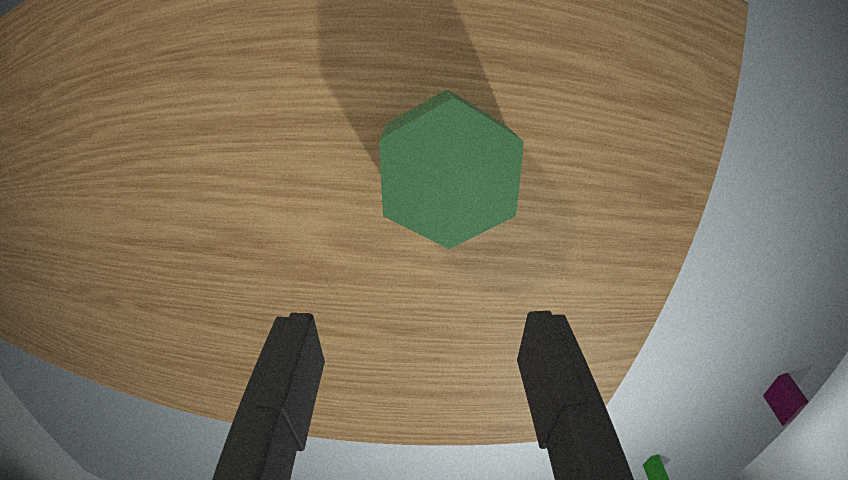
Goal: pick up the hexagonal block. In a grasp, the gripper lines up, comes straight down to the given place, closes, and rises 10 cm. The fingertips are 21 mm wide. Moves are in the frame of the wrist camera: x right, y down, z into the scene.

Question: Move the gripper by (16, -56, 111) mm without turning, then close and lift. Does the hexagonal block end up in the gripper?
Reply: No.
